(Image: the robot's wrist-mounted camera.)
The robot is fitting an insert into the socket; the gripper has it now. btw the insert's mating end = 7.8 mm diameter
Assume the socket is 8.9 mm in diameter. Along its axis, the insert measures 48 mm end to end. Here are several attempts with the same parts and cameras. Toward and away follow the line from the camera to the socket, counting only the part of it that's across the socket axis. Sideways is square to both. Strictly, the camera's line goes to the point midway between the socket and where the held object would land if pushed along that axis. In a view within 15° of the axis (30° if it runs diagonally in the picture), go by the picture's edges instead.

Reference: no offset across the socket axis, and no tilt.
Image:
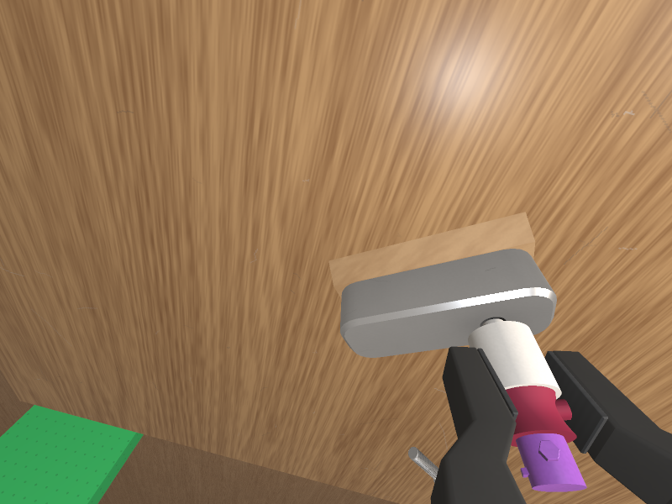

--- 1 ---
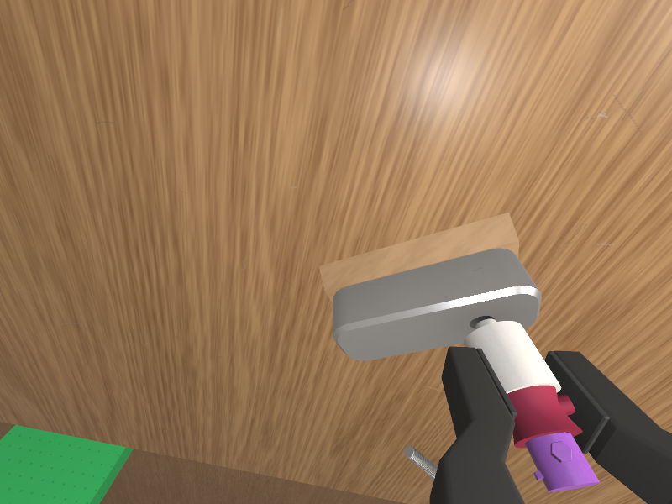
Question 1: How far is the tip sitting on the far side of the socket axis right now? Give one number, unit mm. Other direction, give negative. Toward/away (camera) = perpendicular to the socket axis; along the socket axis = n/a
-2
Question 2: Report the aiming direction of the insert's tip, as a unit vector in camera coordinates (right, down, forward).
[-0.09, -0.68, 0.72]

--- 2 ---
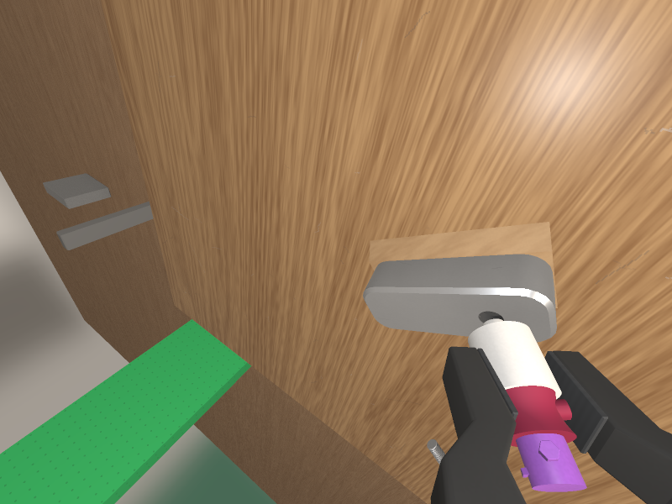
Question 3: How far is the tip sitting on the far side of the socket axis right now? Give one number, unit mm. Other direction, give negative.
-7
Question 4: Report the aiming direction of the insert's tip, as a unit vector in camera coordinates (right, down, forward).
[0.05, -0.69, 0.72]
